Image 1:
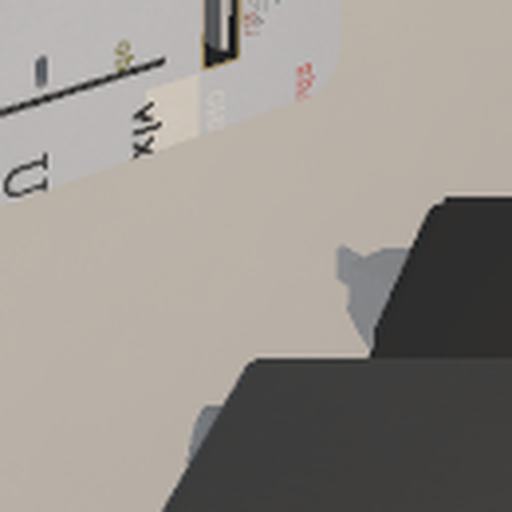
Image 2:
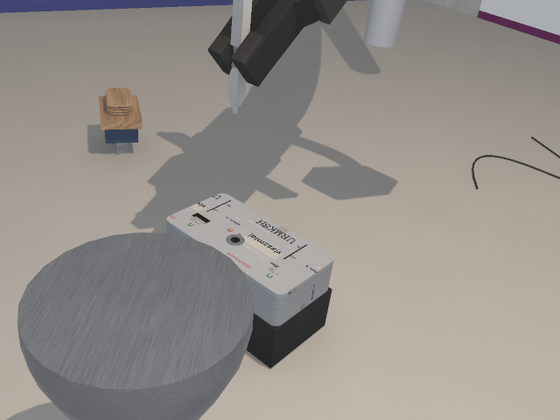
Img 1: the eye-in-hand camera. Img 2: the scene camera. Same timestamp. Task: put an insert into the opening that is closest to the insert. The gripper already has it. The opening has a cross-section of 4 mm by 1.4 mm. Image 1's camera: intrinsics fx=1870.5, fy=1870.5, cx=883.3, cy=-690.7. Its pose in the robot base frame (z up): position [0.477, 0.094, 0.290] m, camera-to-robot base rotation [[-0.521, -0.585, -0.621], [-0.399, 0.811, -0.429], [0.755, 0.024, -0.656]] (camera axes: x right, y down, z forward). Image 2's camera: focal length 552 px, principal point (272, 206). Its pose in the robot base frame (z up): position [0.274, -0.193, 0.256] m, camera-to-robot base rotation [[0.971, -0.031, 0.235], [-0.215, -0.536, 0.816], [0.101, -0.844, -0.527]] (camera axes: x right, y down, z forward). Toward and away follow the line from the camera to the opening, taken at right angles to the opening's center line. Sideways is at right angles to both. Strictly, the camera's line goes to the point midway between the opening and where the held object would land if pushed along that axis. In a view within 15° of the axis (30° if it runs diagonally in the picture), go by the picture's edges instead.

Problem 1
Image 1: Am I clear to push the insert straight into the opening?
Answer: Yes. It's lined up and straight, so guide it straight in.
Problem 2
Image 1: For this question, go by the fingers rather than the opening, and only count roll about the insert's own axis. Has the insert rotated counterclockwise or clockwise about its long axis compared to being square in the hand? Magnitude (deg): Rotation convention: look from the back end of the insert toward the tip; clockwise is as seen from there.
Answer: Unclear from this view: probably between 8° clockwise and 30° counterclockwise. A closer look or another angle would help.
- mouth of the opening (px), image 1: (41, 72)
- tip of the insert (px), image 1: (340, 262)
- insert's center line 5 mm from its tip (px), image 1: (368, 280)
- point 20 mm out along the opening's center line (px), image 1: (120, 122)
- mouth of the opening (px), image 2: (228, 205)
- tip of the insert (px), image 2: (234, 113)
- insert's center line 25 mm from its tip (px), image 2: (237, 72)
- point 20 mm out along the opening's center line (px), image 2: (230, 179)
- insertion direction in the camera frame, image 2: [-0.10, 0.84, 0.53]
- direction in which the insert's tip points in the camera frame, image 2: [-0.10, 0.84, 0.53]
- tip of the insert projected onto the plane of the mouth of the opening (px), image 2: (228, 205)
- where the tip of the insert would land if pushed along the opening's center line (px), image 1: (41, 72)
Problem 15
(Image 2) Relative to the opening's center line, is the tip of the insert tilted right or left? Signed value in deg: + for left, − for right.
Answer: 0
